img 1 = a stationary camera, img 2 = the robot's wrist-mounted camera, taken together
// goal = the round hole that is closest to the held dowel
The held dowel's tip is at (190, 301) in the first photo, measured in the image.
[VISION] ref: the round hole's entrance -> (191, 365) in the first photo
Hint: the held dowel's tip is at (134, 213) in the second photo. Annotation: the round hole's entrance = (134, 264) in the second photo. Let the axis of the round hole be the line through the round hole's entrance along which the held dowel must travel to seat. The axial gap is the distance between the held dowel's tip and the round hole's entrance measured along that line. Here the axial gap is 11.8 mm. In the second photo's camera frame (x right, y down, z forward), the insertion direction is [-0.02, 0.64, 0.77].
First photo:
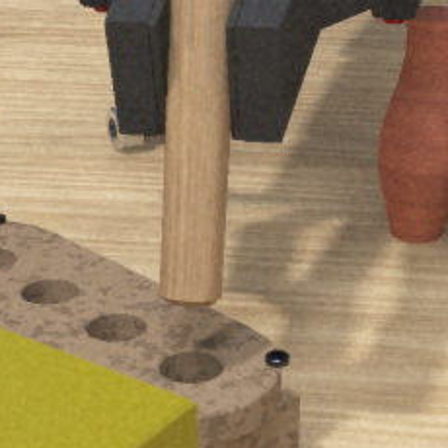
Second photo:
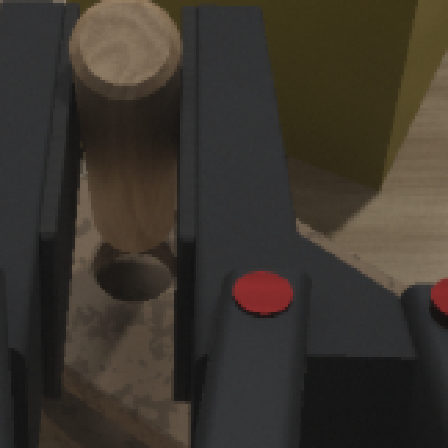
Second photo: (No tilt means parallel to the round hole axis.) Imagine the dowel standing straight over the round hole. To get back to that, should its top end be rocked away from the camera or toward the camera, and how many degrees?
Away from the camera, 17.2 degrees.
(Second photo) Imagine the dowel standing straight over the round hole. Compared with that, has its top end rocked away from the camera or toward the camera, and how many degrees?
Toward the camera, 17.2 degrees.
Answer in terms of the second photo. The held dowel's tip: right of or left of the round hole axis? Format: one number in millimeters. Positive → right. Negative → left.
0
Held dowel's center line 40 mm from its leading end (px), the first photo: (202, 41)
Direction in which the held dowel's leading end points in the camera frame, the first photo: [-0.05, 0.96, 0.27]
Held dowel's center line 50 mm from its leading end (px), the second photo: (126, 62)
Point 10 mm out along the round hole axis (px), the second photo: (134, 220)
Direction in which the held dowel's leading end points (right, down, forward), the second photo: [0.00, 0.39, 0.92]
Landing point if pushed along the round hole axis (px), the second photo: (134, 265)
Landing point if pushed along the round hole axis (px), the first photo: (191, 364)
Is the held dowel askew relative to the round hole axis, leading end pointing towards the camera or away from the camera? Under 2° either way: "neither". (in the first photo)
Towards
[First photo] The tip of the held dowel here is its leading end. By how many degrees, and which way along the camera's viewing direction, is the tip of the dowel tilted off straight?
16.8° toward the camera
